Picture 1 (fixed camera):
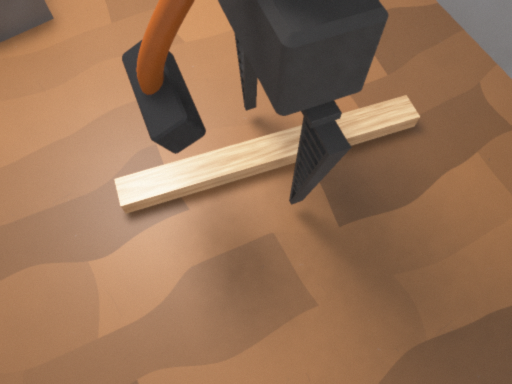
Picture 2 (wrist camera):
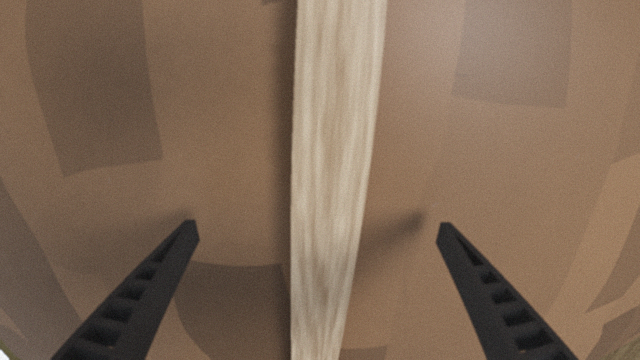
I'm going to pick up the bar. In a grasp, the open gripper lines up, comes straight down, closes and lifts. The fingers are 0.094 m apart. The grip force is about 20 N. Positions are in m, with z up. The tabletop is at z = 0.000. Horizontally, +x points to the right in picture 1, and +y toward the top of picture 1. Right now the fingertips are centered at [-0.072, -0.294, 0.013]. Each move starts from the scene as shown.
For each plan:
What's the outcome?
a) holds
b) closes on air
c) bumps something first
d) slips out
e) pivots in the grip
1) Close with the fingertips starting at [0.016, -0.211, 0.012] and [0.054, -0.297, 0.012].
a
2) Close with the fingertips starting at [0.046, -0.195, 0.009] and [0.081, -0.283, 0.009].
b
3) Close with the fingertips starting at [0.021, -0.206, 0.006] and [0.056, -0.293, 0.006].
a
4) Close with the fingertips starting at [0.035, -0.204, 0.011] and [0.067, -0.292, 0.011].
a
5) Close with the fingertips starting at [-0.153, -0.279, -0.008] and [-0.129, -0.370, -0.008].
c
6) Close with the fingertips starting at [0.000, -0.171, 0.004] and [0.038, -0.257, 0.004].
c
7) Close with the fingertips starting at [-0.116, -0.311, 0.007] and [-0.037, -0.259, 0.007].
c
